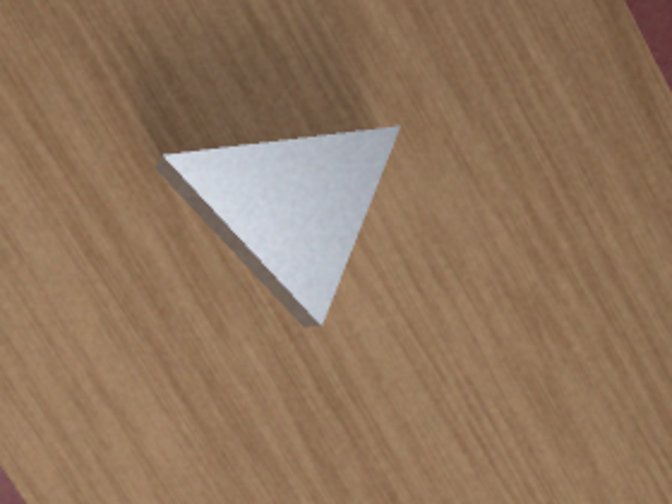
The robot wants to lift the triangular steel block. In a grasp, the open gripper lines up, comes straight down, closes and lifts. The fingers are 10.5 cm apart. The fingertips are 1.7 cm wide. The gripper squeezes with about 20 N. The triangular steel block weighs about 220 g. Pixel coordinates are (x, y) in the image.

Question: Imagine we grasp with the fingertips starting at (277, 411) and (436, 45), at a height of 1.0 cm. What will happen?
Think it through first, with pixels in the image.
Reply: Way in: clear.
The fingers overlap it by 0.8 cm from their tips.
Width at the pads: 5.4 cm
Once gripped, the pads press on it head-on.
Weight: about 220 g
Center of mass: (286, 208), 1.7 cm horizontally from the middle of where it's gripped
The pads can hold that.
Answer: It's held firmly, and lifts cleanly.
